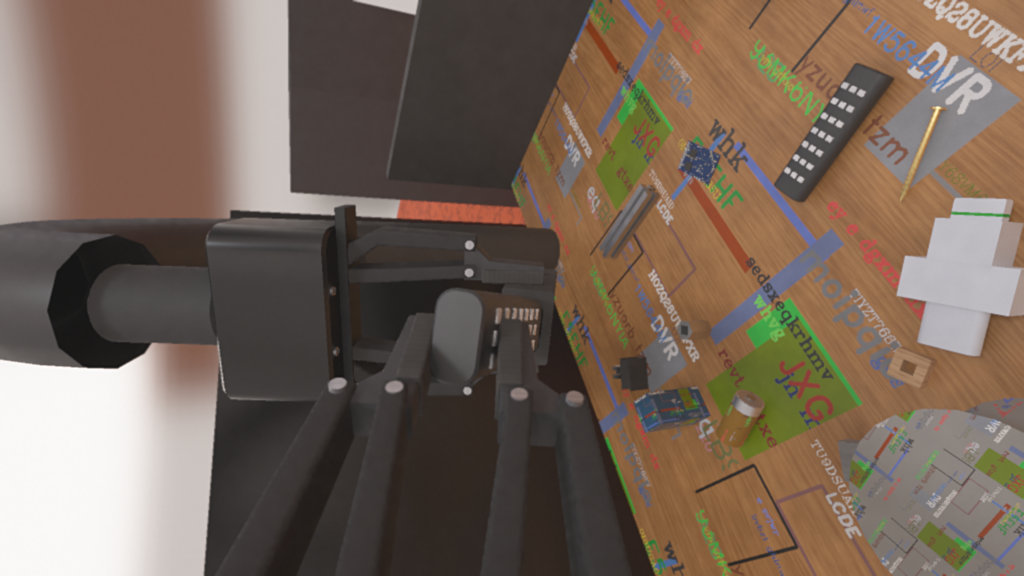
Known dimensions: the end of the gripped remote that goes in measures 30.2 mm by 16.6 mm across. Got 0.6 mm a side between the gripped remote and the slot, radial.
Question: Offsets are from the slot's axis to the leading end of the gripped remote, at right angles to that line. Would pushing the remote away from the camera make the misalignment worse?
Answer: No
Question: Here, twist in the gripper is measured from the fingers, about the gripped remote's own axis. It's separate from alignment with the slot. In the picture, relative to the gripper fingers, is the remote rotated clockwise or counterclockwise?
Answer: It's rotated clockwise.
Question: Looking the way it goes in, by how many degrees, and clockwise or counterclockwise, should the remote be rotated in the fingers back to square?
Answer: It should be rotated 4.1° counterclockwise back to square.
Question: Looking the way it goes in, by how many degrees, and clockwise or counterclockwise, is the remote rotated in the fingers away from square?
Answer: It's rotated 4.1° clockwise away from square.
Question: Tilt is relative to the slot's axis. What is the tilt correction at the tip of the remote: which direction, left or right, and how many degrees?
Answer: Left, 10.6°
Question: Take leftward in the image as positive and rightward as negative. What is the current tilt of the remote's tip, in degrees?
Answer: -10.6°
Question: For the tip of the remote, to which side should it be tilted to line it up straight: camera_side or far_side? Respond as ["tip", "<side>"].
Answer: ["tip", "camera_side"]
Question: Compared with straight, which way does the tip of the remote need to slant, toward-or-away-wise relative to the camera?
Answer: Toward the camera
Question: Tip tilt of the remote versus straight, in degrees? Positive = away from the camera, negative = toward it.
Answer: +14.2°
